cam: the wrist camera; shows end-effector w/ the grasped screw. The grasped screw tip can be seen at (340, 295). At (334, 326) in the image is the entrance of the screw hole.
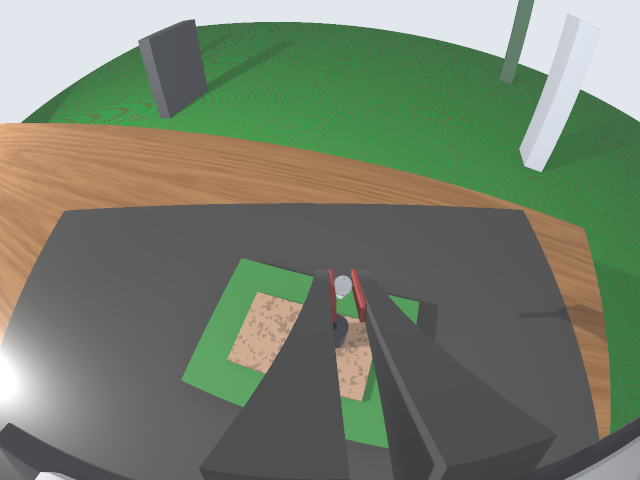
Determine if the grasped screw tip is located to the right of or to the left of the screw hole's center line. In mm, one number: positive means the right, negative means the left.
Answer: 1.5
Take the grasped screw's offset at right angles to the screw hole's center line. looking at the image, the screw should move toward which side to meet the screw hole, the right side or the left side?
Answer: the left side
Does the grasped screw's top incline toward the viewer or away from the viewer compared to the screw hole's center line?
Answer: toward
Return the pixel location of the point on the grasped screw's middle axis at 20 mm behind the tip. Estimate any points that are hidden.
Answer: (342, 286)
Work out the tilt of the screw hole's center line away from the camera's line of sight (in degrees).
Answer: 23°
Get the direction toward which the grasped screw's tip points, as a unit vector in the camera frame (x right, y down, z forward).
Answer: [0.03, 0.34, 0.94]
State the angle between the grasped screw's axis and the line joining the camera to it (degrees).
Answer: 10°
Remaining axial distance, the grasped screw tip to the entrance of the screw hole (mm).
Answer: 34.1 mm
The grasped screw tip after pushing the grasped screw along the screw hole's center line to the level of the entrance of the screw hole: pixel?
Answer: (337, 323)
